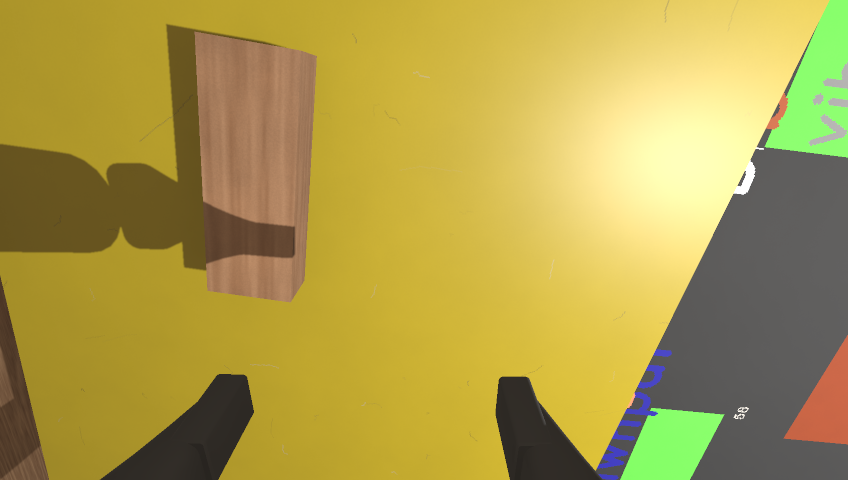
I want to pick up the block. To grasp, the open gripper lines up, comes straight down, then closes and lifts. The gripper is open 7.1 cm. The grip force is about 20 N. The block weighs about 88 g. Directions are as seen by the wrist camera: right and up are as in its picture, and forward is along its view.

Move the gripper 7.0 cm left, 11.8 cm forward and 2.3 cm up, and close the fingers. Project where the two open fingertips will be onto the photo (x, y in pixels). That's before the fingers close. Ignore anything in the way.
[224, 275] and [342, 277]

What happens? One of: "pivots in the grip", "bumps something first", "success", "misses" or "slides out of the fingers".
success

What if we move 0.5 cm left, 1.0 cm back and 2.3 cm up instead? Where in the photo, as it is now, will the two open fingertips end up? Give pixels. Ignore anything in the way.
[216, 320] and [485, 323]

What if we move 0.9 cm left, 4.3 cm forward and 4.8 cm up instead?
[278, 230] and [454, 232]
